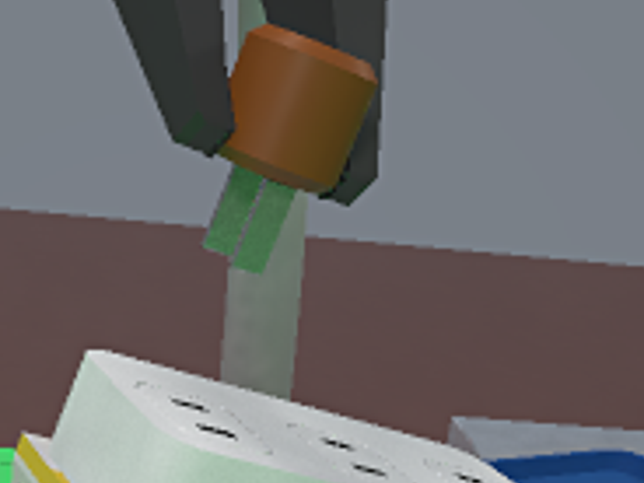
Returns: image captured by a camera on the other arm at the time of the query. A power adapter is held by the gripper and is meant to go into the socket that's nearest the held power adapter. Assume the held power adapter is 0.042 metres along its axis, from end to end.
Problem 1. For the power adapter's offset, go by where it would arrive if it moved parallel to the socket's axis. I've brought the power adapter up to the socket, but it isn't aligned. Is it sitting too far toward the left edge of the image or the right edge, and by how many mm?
The left edge, 7 mm

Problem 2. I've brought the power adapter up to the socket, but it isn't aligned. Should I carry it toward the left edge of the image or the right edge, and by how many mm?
The right edge, 7 mm

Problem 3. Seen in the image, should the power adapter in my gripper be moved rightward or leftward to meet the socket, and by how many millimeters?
Rightward, 7 mm
